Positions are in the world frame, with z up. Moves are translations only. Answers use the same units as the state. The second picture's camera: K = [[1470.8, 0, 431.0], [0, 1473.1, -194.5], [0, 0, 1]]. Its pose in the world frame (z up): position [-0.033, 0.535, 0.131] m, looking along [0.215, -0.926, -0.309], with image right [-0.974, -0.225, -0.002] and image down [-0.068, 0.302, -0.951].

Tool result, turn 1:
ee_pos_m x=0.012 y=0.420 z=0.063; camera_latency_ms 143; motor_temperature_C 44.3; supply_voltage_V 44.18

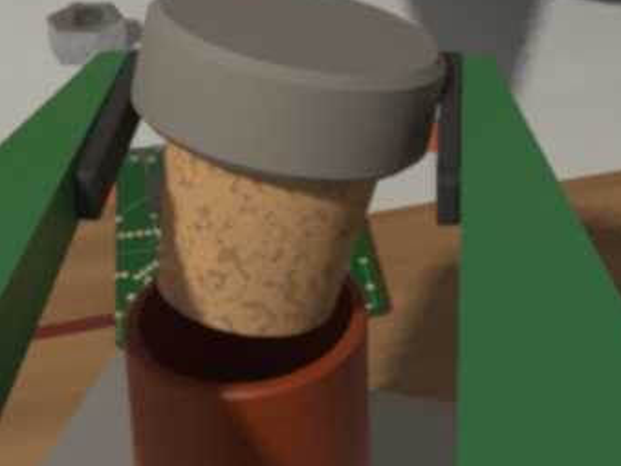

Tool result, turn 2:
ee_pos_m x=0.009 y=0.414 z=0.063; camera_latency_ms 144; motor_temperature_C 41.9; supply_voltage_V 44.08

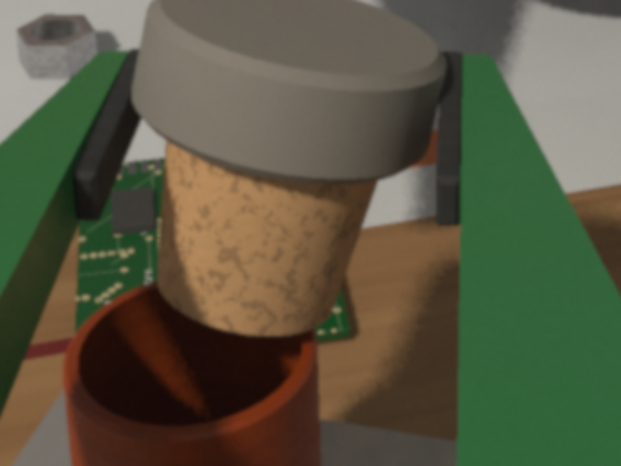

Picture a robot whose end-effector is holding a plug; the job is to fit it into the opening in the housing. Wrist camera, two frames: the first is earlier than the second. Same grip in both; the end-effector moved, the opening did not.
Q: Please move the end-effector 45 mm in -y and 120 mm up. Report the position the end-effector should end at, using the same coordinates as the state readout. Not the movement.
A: x=0.009 y=0.369 z=0.183
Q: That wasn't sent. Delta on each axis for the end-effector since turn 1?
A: x=-0.003 y=-0.006 z=0.000
